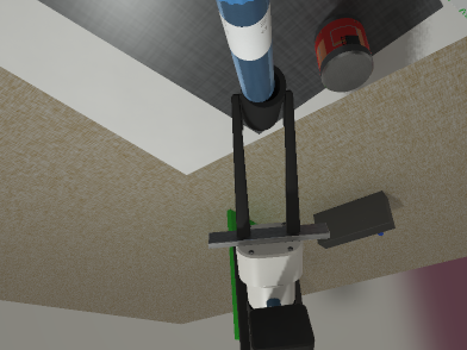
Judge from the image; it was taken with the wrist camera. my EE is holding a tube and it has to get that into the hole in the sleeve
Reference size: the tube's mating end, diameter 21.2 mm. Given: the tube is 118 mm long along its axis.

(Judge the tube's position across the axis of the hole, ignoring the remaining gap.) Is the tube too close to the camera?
Yes.
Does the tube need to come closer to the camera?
No.
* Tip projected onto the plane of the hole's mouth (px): (257, 89)
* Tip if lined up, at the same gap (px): (263, 81)
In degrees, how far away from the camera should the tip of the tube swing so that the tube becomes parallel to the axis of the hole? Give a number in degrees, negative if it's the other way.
0
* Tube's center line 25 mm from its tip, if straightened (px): (259, 69)
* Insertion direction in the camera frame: [-0.04, -0.03, 1.00]
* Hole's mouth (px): (263, 85)
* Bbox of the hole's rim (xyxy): [246, 67, 280, 102]
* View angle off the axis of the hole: 21°
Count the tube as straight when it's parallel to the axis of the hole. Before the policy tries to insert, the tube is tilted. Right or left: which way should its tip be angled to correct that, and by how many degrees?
Left, 6 degrees
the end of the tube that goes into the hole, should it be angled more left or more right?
left
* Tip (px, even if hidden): (257, 86)
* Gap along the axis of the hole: 6.0 mm
